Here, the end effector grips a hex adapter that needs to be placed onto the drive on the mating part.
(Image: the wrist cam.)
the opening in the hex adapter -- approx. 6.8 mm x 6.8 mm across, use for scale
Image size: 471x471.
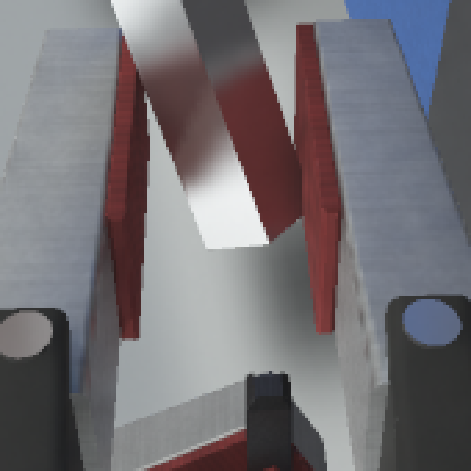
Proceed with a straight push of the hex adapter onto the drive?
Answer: Not yet. Swing the hex adapter's back end 17 deg to the right and 7 deg toward the viewer, pivoting on its leading end. Twist it 13 deg clockwise, as seen from its back end. Move the hex adapter 1.6 mm to the right and 2.7 mm away from the viewer. Then slide it straight on.
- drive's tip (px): (268, 385)
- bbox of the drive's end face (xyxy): [248, 370, 288, 401]
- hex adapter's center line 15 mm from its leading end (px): (215, 108)
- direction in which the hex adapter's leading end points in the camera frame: [0.32, 0.89, 0.32]
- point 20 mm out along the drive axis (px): (267, 273)
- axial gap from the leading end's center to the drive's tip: 31.6 mm
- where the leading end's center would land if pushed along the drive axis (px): (256, 401)
